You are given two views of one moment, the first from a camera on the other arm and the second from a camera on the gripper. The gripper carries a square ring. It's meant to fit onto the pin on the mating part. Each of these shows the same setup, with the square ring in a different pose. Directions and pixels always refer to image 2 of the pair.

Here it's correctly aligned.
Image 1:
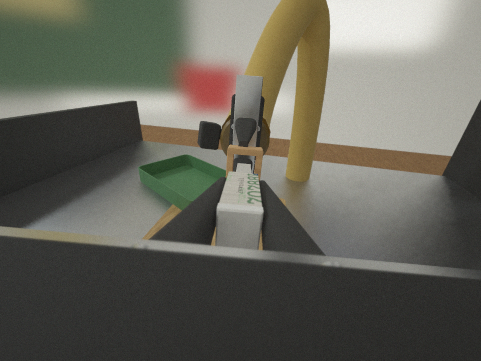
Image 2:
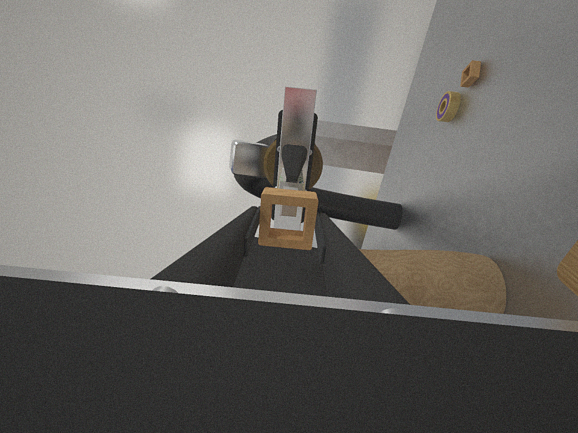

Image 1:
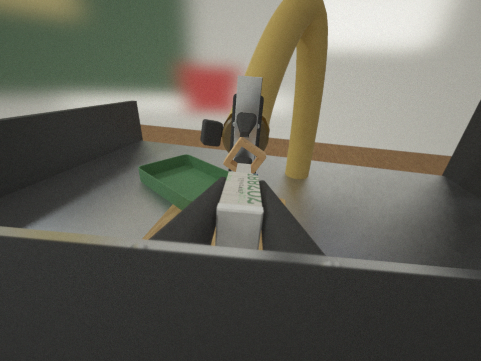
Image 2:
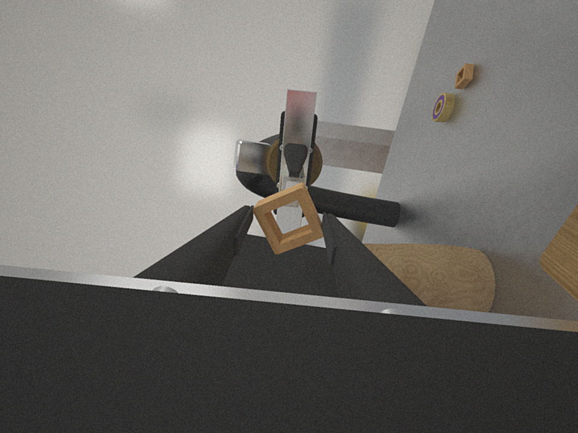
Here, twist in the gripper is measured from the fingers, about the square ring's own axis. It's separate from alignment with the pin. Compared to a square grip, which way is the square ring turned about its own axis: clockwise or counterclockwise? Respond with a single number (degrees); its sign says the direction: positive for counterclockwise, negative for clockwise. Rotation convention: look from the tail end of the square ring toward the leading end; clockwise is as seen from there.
30

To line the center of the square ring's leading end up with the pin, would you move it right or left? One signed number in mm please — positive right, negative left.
0.0

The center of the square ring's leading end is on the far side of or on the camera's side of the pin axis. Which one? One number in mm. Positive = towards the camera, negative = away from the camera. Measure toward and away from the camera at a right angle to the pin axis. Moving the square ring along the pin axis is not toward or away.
0.0

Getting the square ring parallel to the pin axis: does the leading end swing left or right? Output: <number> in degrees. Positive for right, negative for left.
-4

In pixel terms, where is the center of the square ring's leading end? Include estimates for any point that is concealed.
[290, 214]

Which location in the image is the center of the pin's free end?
[291, 200]

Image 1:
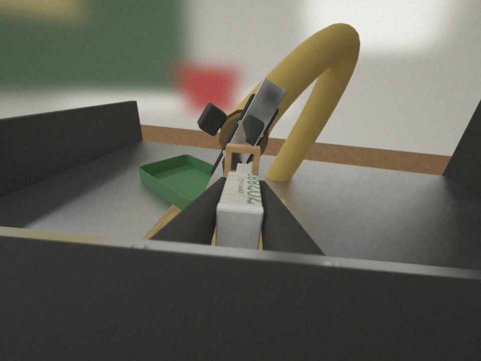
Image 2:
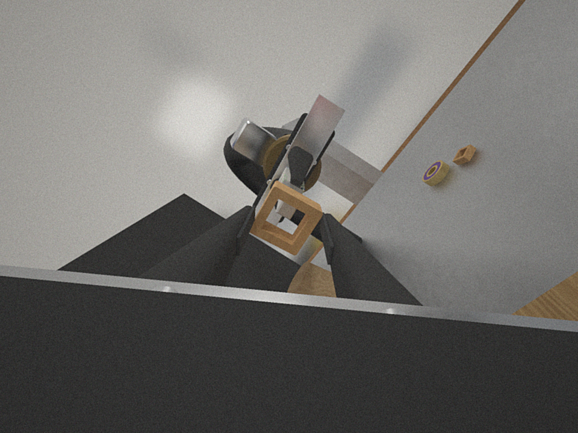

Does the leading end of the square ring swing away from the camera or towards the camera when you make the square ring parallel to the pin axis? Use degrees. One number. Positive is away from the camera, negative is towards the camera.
0

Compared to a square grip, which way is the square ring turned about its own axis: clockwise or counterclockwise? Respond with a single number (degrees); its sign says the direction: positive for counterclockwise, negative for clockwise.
-24

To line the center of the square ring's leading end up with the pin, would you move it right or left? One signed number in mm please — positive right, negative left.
-0.1

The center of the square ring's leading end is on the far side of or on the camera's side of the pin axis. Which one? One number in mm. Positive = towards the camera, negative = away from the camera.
1.6

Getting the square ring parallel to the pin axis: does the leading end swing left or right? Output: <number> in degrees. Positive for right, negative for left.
0

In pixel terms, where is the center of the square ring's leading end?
[286, 213]

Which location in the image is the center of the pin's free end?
[286, 210]

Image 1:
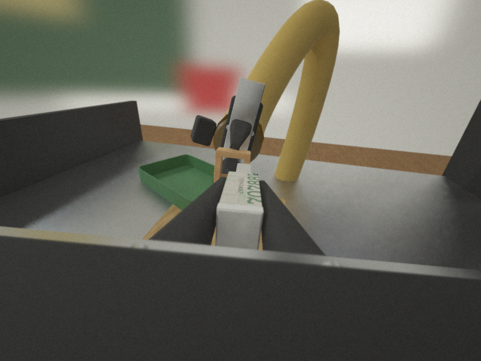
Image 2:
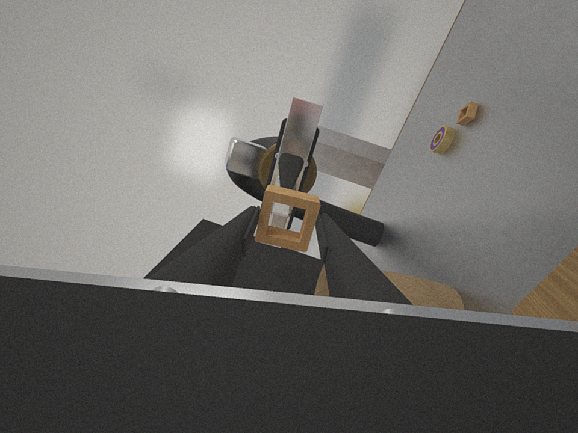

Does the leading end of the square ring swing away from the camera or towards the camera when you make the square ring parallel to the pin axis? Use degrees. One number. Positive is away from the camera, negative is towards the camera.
0

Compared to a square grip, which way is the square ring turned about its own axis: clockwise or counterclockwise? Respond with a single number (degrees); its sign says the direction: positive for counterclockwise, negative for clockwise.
-8

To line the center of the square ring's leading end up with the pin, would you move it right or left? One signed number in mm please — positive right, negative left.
-3.9

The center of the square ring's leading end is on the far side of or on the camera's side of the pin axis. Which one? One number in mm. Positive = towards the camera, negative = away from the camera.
7.7

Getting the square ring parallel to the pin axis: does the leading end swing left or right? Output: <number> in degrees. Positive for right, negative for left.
0

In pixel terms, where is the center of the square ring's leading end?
[287, 214]

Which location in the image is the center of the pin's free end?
[278, 221]
